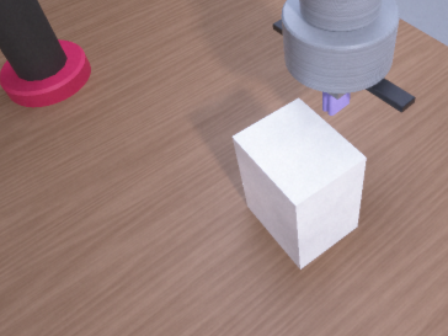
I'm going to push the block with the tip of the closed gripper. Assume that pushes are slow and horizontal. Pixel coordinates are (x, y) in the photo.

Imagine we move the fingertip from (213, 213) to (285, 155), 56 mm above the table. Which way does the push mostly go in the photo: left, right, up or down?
right

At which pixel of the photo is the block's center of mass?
(299, 185)

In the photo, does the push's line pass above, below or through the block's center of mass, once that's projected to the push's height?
Above it

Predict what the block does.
It slides, and turns clockwise by about 25° (seen from above).
